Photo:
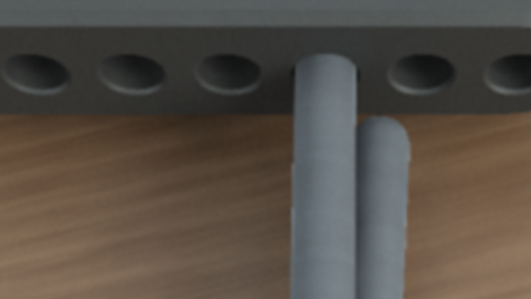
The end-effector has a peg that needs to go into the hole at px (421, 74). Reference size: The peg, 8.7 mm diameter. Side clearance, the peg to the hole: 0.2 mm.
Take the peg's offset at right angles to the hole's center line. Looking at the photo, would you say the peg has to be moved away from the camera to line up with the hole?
No
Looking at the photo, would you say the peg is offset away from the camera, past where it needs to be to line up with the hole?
Yes
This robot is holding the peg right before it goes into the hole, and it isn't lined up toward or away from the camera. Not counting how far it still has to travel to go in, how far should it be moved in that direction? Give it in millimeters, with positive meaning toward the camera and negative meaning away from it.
+5 mm
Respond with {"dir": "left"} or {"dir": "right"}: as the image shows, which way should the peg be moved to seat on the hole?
{"dir": "right"}
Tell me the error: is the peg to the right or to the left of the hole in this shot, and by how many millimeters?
To the left, 6 millimeters
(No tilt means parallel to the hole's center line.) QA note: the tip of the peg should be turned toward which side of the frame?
Left
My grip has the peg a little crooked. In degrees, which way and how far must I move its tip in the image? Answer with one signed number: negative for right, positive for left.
3°
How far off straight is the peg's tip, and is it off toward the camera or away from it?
2°, toward the camera
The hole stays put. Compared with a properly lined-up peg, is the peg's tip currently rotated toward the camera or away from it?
The tip is rotated 2° toward the camera.
